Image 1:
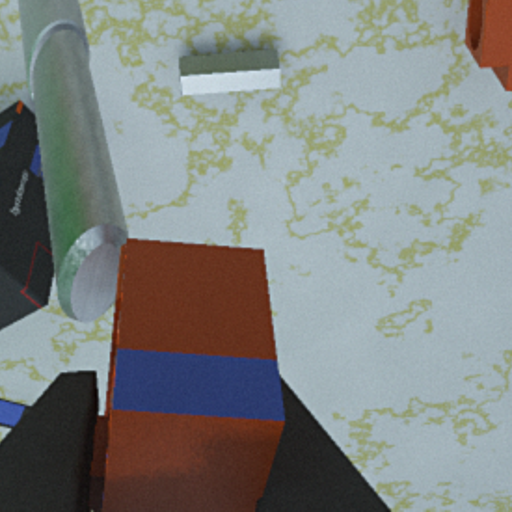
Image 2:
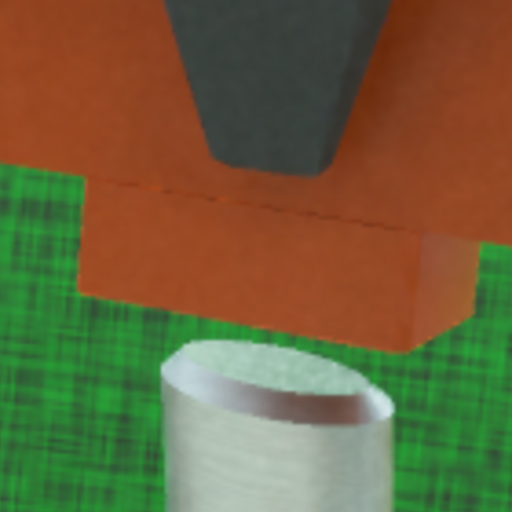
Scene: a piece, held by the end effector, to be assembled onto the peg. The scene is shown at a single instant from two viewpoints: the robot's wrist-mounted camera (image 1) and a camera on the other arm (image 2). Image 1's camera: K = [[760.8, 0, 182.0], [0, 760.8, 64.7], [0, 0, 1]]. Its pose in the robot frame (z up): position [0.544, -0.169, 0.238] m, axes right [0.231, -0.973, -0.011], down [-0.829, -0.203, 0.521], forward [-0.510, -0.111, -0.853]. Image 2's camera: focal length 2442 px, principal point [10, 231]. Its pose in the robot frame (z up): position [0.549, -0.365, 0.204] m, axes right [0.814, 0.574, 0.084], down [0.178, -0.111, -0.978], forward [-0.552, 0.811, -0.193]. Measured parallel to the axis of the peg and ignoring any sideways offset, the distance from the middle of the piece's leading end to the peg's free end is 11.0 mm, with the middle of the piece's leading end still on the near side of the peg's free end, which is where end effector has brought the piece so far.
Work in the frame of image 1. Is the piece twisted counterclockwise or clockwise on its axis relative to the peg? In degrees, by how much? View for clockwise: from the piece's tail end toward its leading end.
7 degrees counterclockwise

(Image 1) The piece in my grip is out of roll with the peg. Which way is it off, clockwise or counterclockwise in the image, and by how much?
Counterclockwise, by 7°.

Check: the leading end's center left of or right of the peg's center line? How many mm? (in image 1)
10.6 mm right

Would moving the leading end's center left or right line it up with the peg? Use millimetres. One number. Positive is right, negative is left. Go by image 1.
-10.6

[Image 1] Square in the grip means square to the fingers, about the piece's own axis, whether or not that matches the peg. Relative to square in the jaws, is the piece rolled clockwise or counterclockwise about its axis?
clockwise

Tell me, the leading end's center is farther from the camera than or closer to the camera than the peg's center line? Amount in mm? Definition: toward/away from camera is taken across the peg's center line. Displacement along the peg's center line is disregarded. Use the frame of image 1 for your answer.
2.1 mm closer

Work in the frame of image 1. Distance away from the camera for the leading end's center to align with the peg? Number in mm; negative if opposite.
2.1

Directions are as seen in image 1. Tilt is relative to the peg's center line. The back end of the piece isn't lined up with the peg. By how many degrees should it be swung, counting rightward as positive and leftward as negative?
+13°

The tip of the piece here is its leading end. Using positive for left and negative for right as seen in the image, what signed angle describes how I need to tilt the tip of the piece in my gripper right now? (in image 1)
13°

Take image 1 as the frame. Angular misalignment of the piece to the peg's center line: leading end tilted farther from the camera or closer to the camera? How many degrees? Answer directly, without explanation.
4 degrees farther

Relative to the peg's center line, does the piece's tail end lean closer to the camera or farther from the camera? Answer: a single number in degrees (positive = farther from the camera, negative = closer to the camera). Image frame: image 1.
-4
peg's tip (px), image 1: [96, 284]
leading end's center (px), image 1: [174, 316]
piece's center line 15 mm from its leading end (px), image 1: [173, 408]
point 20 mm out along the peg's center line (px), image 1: [116, 397]
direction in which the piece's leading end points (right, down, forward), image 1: [0.00, -0.53, 0.85]
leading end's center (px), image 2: [274, 304]
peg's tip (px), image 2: [274, 367]
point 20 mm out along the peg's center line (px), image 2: [270, 157]
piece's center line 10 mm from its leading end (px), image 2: [286, 186]
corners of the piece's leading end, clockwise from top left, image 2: [70, 293], [161, 260], [476, 316], [405, 356]
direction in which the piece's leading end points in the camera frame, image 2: [-0.07, 0.98, 0.20]
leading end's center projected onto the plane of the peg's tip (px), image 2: [277, 423]
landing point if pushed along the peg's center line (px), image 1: [159, 259]

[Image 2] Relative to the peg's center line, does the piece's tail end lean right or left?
right

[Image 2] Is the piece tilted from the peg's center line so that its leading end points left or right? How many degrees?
6 degrees left
